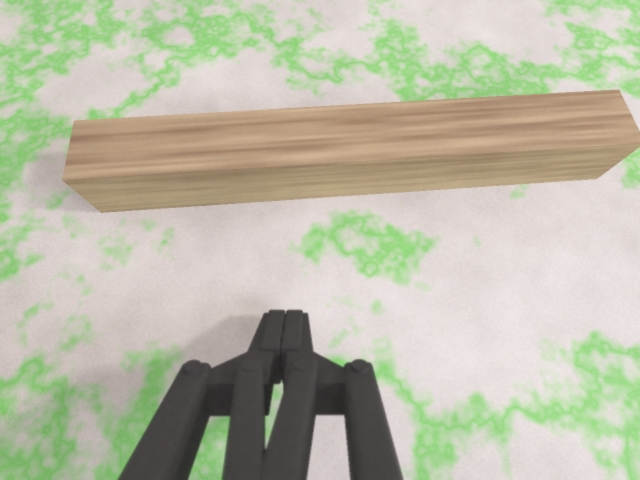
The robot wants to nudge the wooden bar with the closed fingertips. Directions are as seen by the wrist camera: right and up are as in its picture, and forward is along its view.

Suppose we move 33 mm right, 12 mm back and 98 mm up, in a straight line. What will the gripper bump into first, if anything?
Nothing

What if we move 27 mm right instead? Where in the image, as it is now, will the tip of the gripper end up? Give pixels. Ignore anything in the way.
[363, 325]

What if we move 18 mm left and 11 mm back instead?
[227, 333]
